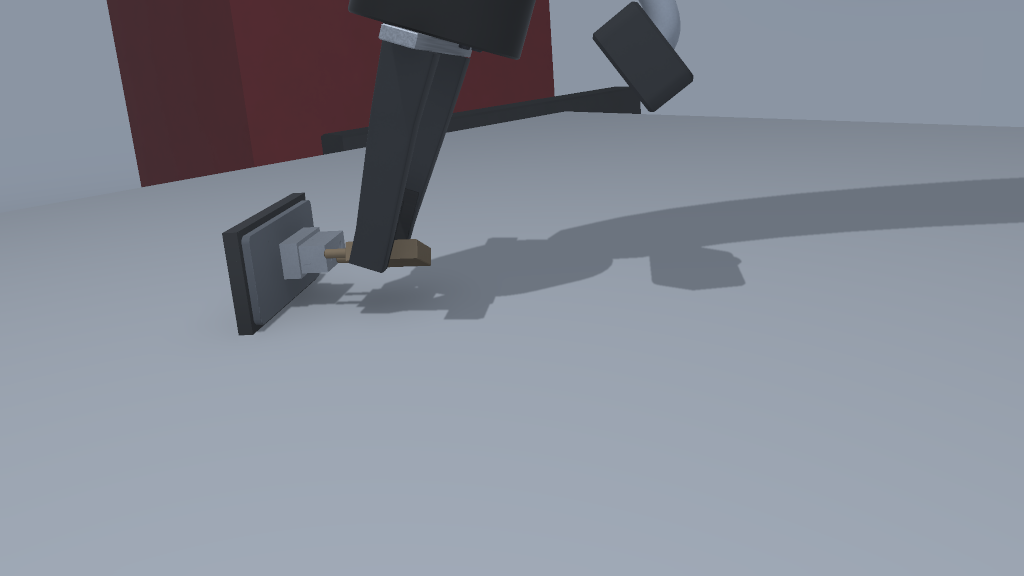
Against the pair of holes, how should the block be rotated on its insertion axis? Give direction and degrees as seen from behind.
Anticlockwise 22.6°
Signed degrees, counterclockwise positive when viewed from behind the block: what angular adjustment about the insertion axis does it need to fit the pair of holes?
+22.6
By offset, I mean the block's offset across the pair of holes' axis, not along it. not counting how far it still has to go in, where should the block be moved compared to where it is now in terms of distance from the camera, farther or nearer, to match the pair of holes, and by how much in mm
farther, 8 mm
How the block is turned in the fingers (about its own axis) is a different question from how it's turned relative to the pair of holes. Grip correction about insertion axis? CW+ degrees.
-18.1°
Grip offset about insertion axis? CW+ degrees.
+18.1°
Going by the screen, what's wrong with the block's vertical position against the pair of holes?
It's low
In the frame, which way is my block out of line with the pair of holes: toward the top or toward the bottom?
bottom
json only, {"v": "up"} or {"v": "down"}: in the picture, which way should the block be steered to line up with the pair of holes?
{"v": "up"}
